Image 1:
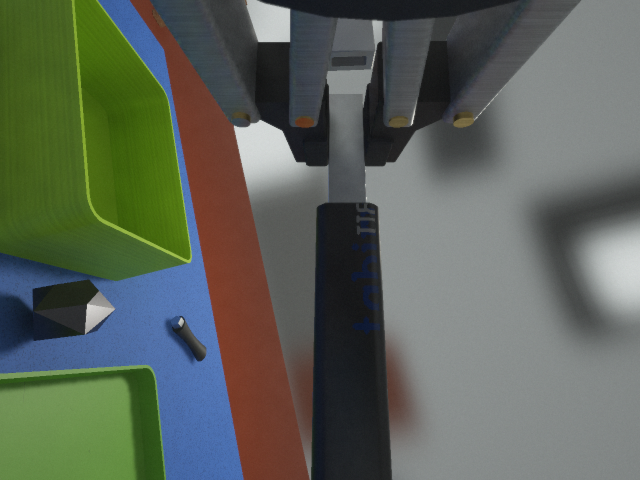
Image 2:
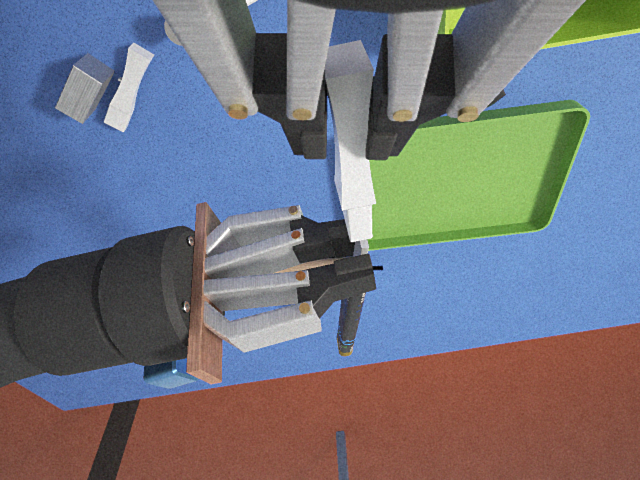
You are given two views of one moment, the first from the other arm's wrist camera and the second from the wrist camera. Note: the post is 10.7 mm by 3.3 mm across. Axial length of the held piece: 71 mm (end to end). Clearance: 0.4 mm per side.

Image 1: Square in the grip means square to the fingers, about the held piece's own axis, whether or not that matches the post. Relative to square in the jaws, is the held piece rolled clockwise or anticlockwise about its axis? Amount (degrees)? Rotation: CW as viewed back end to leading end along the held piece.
10° anticlockwise
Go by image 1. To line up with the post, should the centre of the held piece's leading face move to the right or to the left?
left
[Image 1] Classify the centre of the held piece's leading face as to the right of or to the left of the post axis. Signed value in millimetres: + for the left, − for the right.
-1.3
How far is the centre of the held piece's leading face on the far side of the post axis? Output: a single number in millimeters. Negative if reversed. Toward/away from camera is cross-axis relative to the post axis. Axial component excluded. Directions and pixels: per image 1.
-3.6
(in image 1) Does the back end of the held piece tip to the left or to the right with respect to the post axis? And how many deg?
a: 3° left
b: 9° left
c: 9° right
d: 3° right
a
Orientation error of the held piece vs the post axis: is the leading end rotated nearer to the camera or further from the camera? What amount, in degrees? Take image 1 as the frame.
7° further
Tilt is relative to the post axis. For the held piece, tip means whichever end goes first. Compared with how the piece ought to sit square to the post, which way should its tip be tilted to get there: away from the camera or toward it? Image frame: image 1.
Toward it
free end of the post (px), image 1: (345, 97)
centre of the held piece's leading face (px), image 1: (348, 61)
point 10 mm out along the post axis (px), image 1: (345, 74)
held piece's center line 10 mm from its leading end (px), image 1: (346, 36)
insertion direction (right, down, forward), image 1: [-0.01, 0.92, -0.39]
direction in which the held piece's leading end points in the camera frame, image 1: [0.05, 0.96, -0.27]
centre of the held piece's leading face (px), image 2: (357, 224)
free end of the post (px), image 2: (362, 237)
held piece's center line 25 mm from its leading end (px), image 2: (353, 181)
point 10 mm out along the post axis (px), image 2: (365, 224)
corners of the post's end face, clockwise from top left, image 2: (357, 228), (364, 227), (369, 247), (361, 248)
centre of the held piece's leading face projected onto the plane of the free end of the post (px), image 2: (355, 240)
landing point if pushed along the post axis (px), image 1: (349, 89)
